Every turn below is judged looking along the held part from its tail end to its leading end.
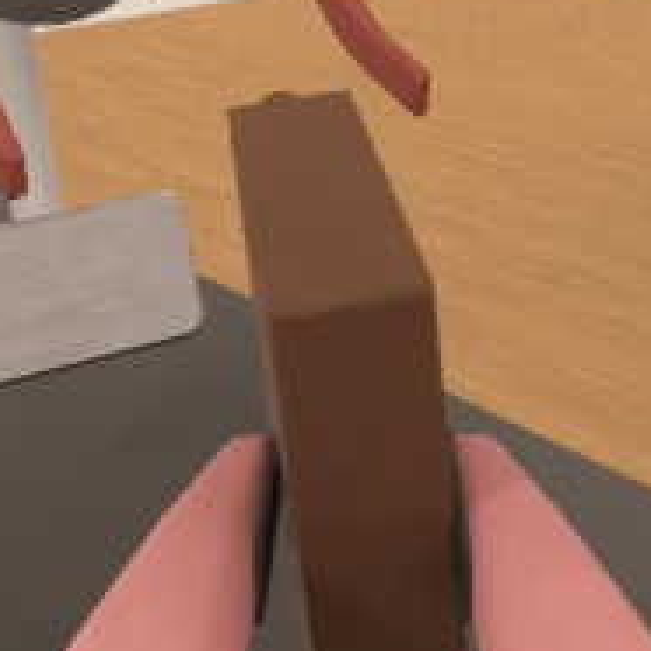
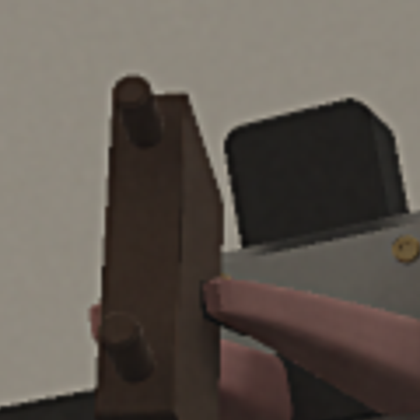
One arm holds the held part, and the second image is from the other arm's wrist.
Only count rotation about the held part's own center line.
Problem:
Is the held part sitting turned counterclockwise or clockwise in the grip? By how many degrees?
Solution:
Counterclockwise, 5°
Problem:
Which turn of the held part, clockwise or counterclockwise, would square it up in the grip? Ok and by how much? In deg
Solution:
Clockwise, 5°
